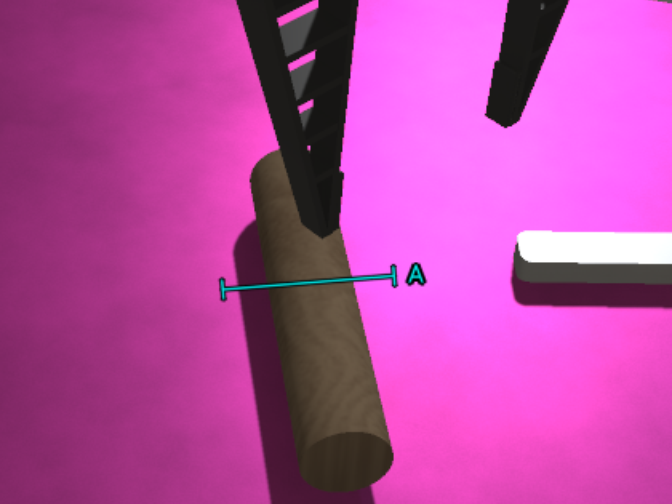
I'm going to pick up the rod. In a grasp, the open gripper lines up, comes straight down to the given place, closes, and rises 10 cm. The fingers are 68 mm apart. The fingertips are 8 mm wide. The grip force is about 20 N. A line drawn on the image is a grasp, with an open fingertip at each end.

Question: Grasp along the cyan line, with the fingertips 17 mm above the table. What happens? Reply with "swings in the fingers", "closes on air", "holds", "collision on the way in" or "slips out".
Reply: holds
